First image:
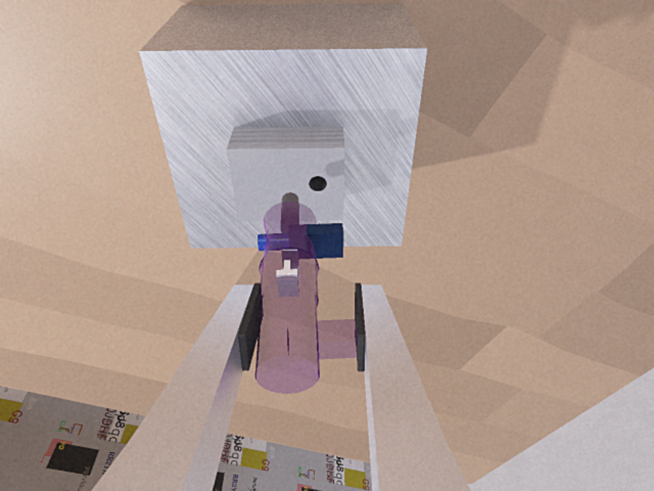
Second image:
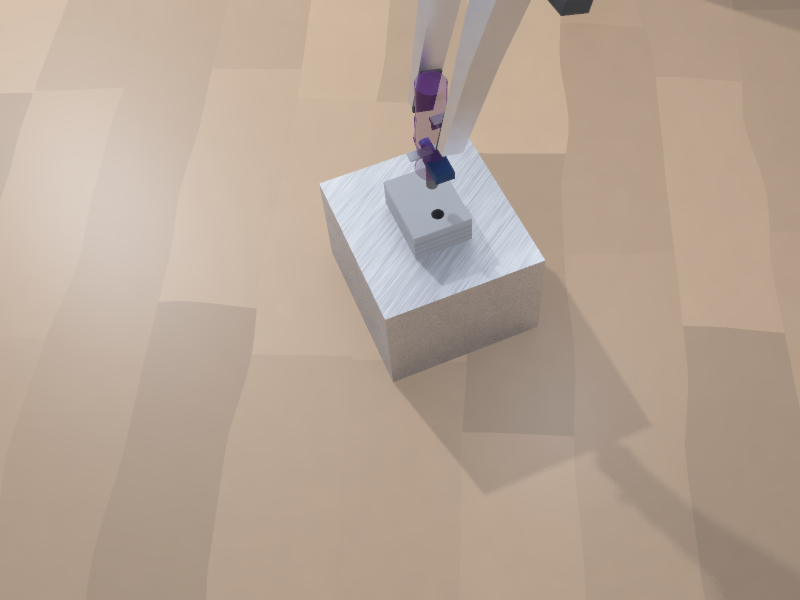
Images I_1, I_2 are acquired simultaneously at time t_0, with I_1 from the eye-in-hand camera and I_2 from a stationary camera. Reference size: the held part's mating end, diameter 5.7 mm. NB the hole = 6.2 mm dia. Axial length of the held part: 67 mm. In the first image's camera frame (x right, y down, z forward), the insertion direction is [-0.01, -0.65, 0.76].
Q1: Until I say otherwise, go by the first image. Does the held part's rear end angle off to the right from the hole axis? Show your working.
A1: Tip at [290, 199]
50 mm back along its center line: [288, 315]
If it were straight, that would be at [279, 316]
The difference has a component of 8.6 px to the right
At about 4.1 px/mm, that's 8.6 / 4.1 = 2.1 mm
Its rear end leans asin(2.1 / 50) = 2° that way, so its tip points to the left
Answer: Yes
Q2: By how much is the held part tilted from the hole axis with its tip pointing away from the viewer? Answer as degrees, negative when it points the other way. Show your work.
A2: If it were straight, the held part would be seen about 35° from end-on
It's seen about 34° from end-on
Its rear end leans 35 - 34 = 1° toward the viewer, so its tip points away from the viewer
Answer: 1
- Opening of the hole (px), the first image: [317, 183]
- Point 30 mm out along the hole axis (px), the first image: [317, 238]
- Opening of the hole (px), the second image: [437, 214]
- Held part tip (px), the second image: [432, 184]
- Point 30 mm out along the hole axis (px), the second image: [436, 172]
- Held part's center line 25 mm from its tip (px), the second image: [431, 149]
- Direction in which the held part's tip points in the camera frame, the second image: [0.04, 0.53, 0.85]
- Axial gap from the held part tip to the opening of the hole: 11.2 mm
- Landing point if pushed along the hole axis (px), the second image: [432, 200]
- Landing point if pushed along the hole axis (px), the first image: [292, 180]
